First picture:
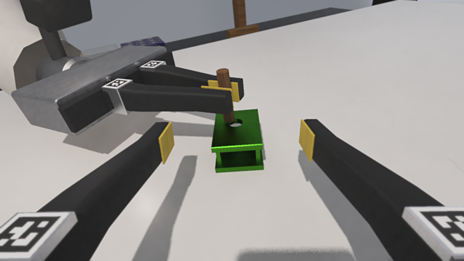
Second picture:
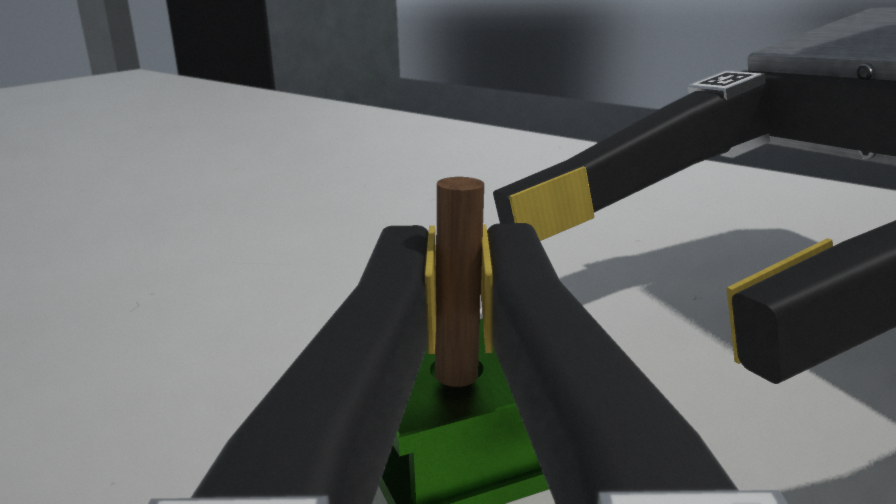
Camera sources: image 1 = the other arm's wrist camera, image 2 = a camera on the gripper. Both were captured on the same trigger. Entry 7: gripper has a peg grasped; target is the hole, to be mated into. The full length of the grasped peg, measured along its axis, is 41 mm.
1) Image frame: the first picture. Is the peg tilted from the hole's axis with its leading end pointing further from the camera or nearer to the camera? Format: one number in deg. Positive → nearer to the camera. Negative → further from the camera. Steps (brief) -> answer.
If it were straight, the peg would be seen about 58° from end-on
It's seen about 56° from end-on
Its back end leans 58 - 56 = 2° nearer to the camera, so its leading end points further from the camera
Answer: -2
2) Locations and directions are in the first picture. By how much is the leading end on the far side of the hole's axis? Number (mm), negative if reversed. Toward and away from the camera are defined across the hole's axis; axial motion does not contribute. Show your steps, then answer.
The first picture: leading end at [229, 119], hole at [235, 122]
The second picture: leading end at [456, 374], hole at [456, 368]
Let g be the gap along the axis, d the offset away from the first picture's camera, and s the offset to the right in the first picture
s ≈ -4.6 mm
In the first picture it looks 2.8 mm out along the axis: 0.84 g + 0.54 d + 0.01 s = 2.8
In the second picture it looks -0.1 mm across the axis (right is positive): -0.88 d - 0.47 s = -0.1
Solving: g = 1.7 mm, d = 2.6 mm
Answer: 2.6
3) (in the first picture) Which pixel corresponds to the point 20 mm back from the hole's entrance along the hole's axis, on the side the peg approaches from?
[232, 99]
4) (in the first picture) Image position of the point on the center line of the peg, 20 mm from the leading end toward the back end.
[226, 97]
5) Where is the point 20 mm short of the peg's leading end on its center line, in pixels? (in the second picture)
[458, 286]
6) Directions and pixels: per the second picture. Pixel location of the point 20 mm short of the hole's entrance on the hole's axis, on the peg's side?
[454, 284]
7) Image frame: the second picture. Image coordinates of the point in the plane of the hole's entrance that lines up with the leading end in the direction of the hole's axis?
[456, 382]
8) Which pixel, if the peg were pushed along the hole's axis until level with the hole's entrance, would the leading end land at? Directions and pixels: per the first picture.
[229, 121]
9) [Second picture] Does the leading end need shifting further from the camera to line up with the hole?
Yes
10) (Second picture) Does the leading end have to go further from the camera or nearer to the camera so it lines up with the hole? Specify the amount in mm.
Further, 5.3 mm
